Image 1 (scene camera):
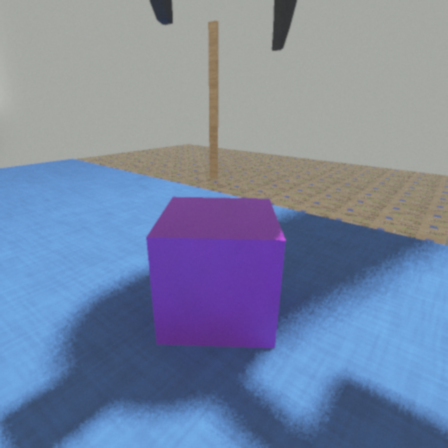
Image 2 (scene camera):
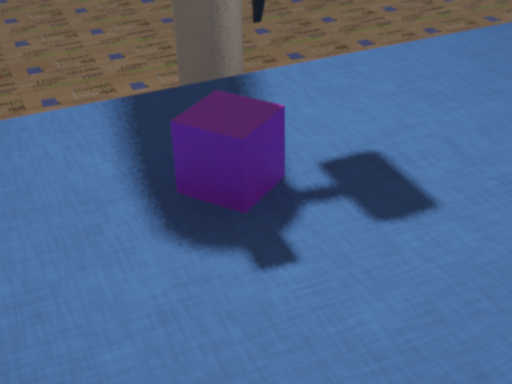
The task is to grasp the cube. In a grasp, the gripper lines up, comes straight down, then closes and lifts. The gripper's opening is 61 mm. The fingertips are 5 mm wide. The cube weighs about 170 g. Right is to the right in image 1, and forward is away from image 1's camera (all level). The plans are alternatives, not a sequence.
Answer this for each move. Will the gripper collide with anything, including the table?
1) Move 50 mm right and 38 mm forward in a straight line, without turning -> No
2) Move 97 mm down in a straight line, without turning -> Yes
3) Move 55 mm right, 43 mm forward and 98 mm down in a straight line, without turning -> Yes
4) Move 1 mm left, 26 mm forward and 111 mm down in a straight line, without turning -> Yes
